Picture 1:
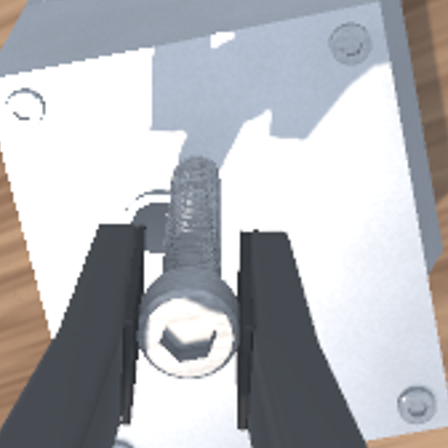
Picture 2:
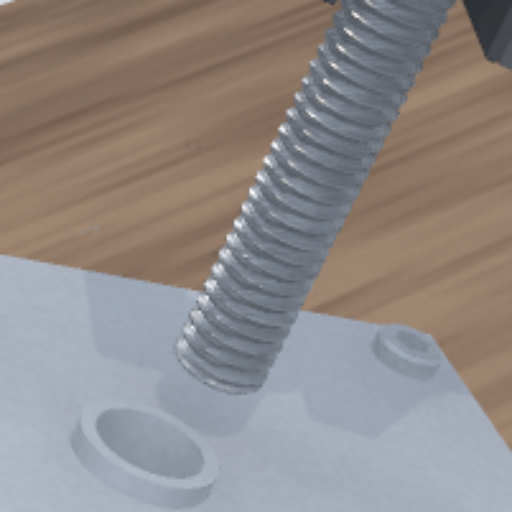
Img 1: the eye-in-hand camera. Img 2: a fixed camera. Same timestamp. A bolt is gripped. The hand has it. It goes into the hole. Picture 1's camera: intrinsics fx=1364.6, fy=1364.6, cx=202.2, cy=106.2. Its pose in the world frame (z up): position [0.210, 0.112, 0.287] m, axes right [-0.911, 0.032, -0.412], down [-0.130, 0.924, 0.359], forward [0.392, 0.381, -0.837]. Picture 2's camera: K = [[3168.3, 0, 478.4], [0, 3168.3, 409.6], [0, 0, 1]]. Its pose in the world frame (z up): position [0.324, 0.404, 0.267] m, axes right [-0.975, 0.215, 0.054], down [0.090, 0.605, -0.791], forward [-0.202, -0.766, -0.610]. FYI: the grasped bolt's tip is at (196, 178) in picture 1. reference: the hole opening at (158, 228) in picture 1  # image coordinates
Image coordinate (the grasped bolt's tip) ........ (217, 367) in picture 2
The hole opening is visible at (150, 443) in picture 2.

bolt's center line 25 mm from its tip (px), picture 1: (192, 247)
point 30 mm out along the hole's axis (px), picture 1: (149, 313)
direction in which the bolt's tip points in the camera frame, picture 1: [0.01, -0.33, 0.94]
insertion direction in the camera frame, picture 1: [0.01, -0.31, 0.95]
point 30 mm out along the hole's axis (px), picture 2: (307, 114)
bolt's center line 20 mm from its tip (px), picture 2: (319, 160)
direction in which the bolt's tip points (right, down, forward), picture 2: [-0.43, 0.79, 0.44]
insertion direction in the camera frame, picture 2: [-0.43, 0.80, 0.41]
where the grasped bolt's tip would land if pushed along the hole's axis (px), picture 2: (203, 396)
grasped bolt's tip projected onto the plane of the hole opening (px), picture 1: (196, 171)
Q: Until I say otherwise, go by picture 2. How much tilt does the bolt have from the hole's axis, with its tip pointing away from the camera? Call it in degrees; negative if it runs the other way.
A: 1
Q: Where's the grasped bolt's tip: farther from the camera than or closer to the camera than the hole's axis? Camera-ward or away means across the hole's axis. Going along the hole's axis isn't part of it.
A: farther
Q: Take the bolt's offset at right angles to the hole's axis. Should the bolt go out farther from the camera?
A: No
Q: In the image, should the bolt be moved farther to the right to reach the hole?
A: No
